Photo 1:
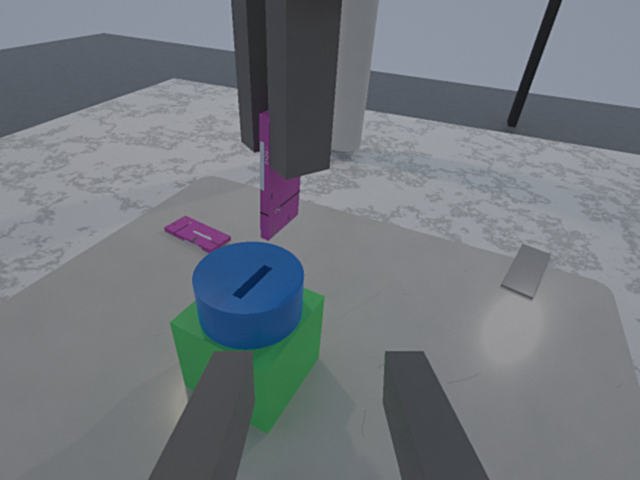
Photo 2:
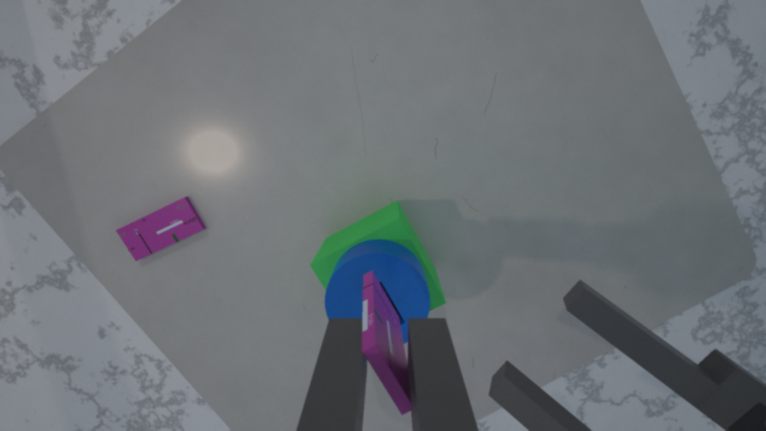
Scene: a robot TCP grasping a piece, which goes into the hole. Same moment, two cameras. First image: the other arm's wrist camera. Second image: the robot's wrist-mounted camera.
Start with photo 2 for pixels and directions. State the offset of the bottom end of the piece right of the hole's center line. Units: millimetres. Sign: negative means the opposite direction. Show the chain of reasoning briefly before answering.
Tip at (381, 296), hole at (388, 304)
Gap along the axis ≈ 27.0 mm
Pushed straight in, it lands at (382, 274)
Its miss has a component of 7.1 px left
Scale that way ≈ 1.81 px/mm
Offset = 7.1 / 1.81 = 3.9 mm
Answer: -3.9

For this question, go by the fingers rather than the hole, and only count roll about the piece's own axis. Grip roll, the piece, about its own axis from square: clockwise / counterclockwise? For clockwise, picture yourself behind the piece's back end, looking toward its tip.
counterclockwise

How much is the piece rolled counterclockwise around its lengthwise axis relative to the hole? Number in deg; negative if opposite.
-1

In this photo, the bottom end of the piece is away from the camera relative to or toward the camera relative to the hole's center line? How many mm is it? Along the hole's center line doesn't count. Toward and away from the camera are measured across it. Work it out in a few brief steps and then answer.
Photo 2: tip at (381, 296), hole at (388, 304)
Photo 1: tip at (280, 225), hole at (253, 280)
Let g be the gap along the axis, d the offset away from photo 2's camera, and s the offset to the right in photo 2
s ≈ -3.9 mm
In photo 2 it looks -3.9 mm out along the axis: 0.44 g + 0.9 d + 0.02 s = -3.9
In photo 1 it looks 27.1 mm out along the axis: 0.75 g - 0.25 d - 0.61 s = 27.1
Solving: g = 27.1 mm, d = -17.5 mm
Answer: 17.5 mm toward

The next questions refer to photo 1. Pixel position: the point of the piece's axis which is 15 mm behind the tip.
(280, 201)

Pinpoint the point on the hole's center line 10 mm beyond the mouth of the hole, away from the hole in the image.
(252, 266)

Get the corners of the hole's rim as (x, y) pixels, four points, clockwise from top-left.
(231, 294), (264, 264), (272, 268), (241, 299)

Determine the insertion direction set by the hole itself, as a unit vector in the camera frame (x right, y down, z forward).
[-0.06, 0.80, 0.59]

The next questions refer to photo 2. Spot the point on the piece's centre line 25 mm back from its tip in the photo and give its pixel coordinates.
(383, 322)

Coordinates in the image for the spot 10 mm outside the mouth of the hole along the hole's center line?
(388, 313)

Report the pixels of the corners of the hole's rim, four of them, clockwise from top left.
(371, 286), (381, 281), (405, 322), (396, 327)

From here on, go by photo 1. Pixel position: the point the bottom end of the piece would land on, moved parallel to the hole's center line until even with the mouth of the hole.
(279, 266)

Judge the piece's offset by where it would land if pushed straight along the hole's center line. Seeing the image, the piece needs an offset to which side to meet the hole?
The left

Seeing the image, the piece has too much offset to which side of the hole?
The right
